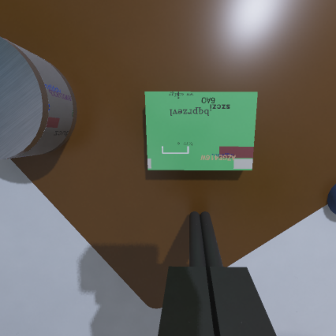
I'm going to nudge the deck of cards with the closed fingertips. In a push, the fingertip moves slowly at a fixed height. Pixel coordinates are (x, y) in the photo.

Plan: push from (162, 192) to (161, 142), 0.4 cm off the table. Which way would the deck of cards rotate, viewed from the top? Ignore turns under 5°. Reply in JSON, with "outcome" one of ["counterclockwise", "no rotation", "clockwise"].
{"outcome": "clockwise"}
